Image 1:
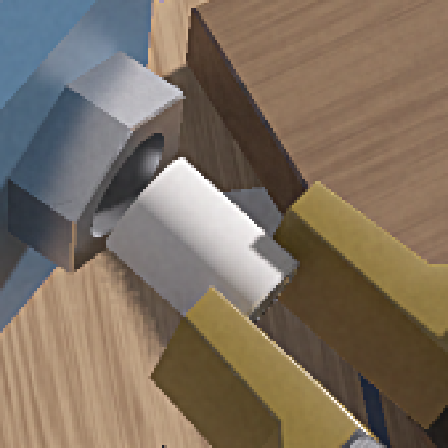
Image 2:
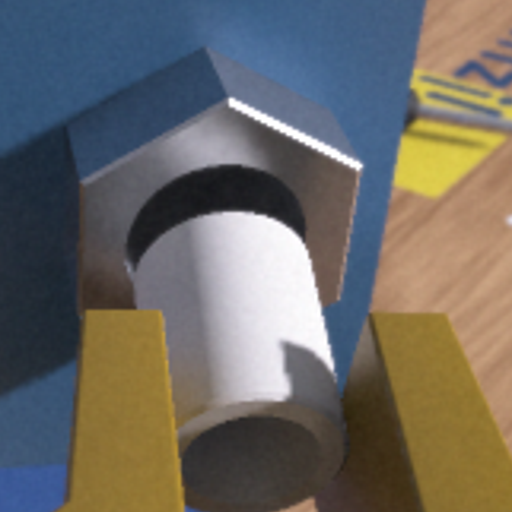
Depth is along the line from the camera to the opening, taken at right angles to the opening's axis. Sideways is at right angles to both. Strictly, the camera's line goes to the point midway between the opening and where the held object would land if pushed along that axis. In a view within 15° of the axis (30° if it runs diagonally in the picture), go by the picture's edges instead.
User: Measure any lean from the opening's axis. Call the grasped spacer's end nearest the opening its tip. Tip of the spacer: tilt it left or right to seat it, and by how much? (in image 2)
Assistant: Left by 7°
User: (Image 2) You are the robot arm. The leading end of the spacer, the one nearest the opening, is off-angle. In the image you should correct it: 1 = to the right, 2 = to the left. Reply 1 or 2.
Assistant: 2
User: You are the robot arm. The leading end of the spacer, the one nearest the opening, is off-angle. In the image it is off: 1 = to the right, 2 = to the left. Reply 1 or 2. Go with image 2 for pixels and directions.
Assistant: 1
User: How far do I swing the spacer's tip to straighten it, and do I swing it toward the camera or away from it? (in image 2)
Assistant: 8°, away from the camera
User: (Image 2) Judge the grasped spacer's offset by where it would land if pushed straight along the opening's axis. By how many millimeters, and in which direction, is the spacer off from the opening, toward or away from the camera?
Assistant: 2 mm away from the camera
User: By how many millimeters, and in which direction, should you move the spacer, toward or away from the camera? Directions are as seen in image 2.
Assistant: 2 mm toward the camera
